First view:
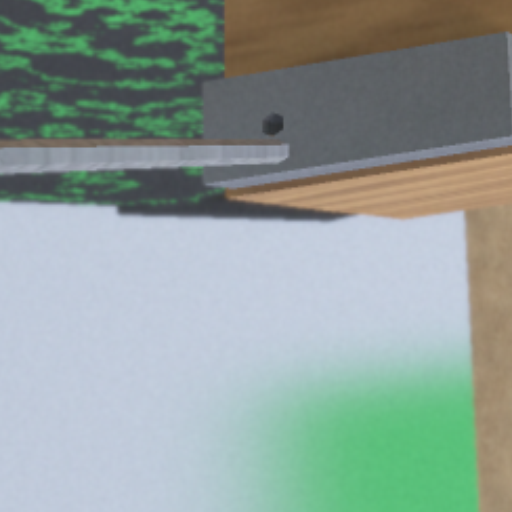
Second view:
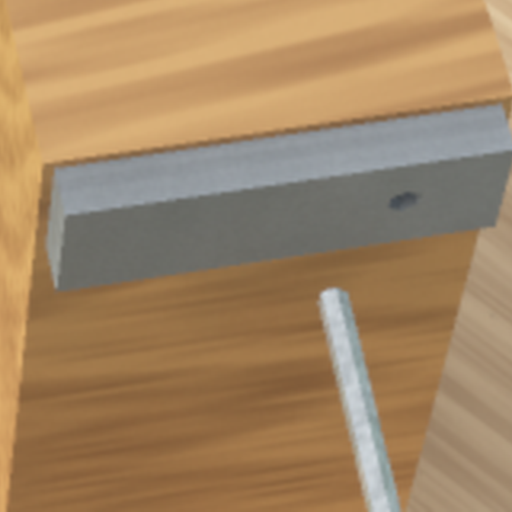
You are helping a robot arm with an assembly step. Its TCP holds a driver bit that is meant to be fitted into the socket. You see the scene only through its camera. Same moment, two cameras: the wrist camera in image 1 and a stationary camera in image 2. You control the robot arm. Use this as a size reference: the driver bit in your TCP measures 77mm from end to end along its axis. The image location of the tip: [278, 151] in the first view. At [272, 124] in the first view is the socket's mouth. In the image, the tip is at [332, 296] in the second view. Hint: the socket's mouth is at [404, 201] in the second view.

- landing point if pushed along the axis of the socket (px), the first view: [351, 165]
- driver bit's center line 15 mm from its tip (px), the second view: [359, 409]

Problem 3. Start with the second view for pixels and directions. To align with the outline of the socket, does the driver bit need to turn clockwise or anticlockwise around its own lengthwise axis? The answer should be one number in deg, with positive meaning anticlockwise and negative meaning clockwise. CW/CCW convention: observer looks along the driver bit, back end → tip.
7
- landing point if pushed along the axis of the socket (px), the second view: [300, 178]

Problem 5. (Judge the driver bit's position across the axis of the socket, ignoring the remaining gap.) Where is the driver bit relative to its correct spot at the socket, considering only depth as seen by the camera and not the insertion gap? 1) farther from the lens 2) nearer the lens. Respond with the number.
2

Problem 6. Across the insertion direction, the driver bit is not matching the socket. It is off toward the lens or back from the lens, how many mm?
Toward the lens, 11.5 mm.
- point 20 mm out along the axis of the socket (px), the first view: [160, 99]
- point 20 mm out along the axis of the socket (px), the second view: [451, 360]
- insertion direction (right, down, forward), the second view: [-0.19, -0.73, 0.65]
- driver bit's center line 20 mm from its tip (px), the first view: [164, 153]

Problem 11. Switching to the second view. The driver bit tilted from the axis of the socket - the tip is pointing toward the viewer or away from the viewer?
away

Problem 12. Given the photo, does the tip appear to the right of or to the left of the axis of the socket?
left

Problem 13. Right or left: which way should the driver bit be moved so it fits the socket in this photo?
right

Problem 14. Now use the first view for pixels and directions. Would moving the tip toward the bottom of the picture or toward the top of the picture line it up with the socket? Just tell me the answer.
up

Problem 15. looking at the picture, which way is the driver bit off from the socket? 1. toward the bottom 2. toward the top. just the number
1
